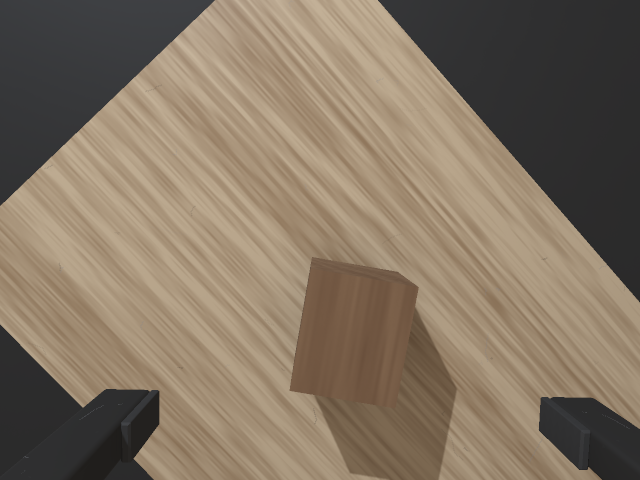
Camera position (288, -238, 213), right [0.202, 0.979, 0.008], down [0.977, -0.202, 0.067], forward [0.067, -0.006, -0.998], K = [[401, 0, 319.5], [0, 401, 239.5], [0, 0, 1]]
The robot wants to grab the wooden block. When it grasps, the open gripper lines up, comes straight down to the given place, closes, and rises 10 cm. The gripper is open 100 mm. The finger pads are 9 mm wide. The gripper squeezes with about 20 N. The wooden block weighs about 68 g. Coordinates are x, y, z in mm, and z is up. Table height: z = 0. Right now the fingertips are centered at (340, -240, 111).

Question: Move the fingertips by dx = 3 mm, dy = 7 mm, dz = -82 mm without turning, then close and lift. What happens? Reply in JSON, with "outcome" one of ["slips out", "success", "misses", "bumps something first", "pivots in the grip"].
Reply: {"outcome": "success"}
